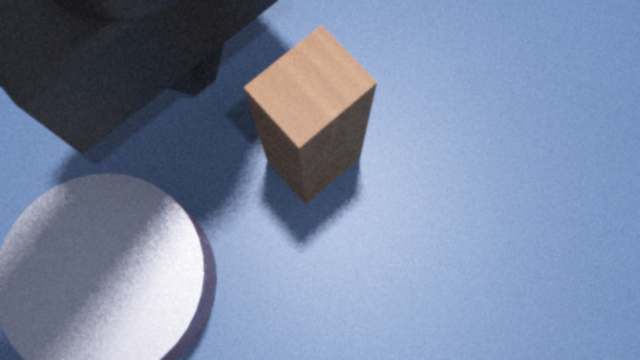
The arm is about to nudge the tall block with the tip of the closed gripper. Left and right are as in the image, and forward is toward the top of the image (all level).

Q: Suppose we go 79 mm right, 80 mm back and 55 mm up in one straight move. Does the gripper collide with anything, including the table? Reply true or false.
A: true
